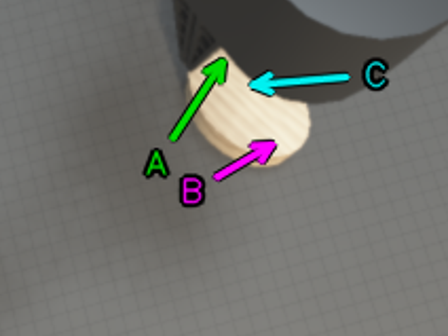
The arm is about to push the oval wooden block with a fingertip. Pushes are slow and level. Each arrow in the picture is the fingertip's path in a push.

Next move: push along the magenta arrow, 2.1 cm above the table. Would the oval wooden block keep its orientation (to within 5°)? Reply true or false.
false
